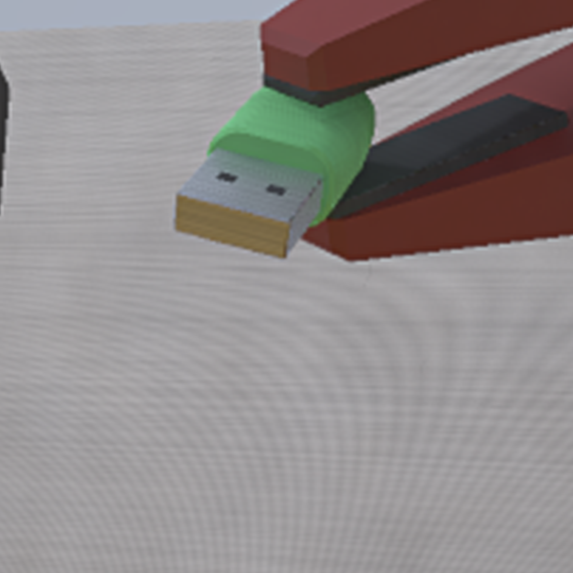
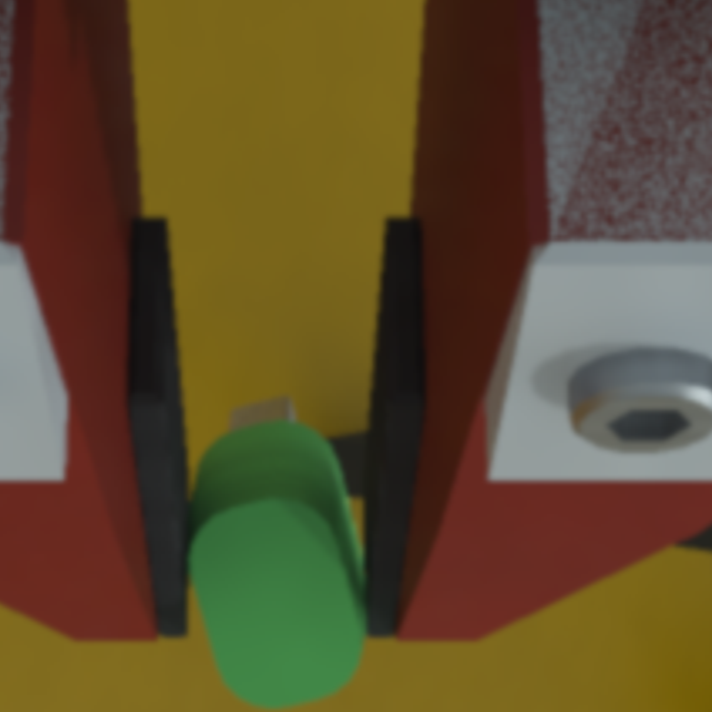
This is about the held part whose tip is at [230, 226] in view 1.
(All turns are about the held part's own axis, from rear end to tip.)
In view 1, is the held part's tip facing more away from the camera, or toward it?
toward

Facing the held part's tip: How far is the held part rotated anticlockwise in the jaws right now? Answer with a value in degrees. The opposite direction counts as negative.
-15
